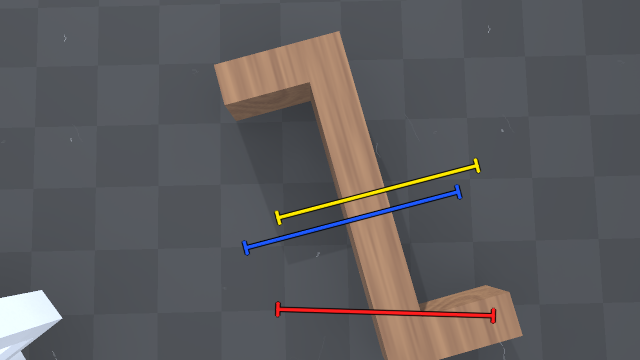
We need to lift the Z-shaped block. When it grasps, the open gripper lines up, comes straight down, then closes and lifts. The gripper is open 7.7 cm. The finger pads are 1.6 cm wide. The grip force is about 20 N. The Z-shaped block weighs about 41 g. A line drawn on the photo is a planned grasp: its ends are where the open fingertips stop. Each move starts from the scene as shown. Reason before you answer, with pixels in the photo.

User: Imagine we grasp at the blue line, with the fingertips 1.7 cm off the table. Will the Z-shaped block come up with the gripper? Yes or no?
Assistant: Open fingertips: [245, 247] and [458, 191]
Way in: clear.
The fingers overlap it by 1.0 cm from their tips.
Width at the pads: 1.4 cm
Once gripped, the pads press on it head-on.
Weight: about 41 g
Center of mass: [361, 199], 0.6 cm horizontally from the middle of where it's gripped
The pads can hold that.
Answer: Yes

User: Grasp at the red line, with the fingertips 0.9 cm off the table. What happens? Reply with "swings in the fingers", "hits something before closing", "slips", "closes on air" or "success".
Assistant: Open fingertips: [277, 309] and [493, 315]
Way in: a finger hits the Z-shaped block at [510, 298].
Answer: hits something before closing
